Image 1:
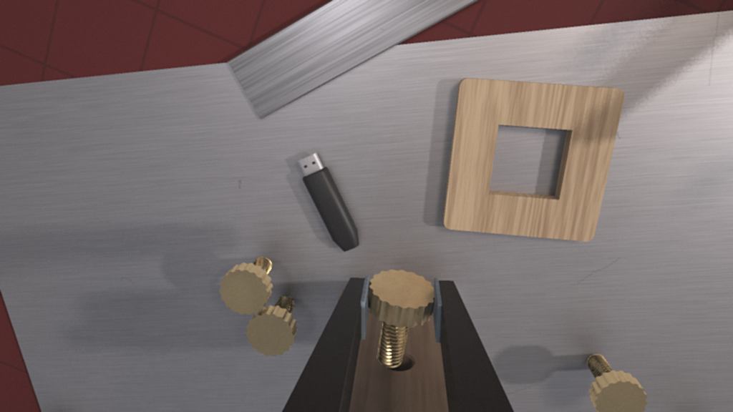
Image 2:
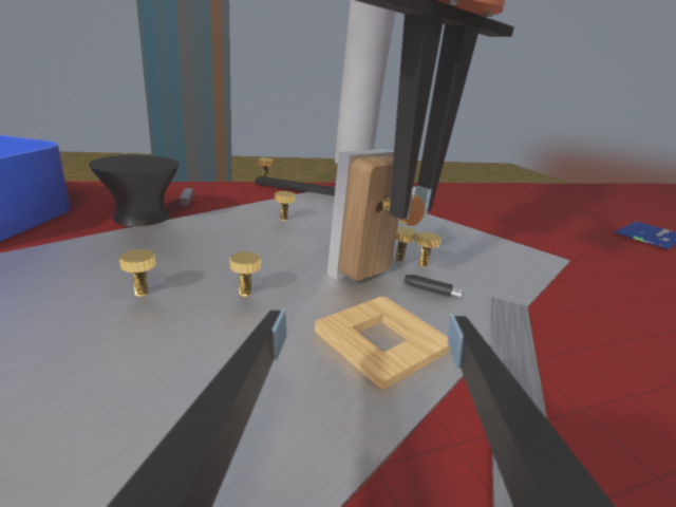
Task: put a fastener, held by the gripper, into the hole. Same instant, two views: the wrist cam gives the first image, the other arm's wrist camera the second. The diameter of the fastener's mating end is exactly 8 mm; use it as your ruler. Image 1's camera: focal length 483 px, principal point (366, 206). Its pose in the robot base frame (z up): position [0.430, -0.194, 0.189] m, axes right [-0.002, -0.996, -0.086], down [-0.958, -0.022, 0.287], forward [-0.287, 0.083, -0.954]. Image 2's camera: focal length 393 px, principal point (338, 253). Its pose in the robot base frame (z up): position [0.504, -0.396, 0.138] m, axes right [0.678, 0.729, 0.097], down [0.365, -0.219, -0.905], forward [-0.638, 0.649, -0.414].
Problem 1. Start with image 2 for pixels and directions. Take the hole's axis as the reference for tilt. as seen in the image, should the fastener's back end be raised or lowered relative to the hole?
it should be lowered.
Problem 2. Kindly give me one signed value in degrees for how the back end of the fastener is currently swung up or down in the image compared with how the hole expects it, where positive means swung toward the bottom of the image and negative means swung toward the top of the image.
-4°
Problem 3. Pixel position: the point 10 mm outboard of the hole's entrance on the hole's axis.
(391, 212)
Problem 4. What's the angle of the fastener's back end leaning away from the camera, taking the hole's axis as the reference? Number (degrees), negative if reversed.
-10
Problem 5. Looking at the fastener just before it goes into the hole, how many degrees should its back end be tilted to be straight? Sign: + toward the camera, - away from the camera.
-10°
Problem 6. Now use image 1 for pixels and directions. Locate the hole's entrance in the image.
(398, 361)
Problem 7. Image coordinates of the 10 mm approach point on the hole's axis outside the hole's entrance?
(399, 333)
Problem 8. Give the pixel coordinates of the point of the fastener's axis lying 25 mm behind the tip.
(402, 291)
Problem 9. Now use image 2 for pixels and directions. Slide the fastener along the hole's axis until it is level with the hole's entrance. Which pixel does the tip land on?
(384, 202)
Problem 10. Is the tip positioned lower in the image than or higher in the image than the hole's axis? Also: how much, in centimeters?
higher, 0.39 cm
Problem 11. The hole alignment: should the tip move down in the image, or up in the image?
down
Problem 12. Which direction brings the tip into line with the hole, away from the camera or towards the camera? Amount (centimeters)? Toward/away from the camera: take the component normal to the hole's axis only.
towards, 0.17 cm
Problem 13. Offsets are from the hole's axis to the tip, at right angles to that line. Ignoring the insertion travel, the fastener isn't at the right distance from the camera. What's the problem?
It's too far from the camera.
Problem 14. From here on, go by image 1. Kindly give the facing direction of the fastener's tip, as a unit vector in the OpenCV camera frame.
[-0.13, 0.90, 0.41]
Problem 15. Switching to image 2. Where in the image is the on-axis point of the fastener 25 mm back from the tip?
(413, 211)
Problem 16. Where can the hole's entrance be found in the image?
(380, 207)
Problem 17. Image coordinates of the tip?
(387, 203)
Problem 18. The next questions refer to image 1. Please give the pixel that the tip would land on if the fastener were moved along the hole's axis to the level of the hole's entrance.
(389, 366)
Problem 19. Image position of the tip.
(389, 359)
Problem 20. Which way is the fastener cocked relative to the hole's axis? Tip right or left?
left
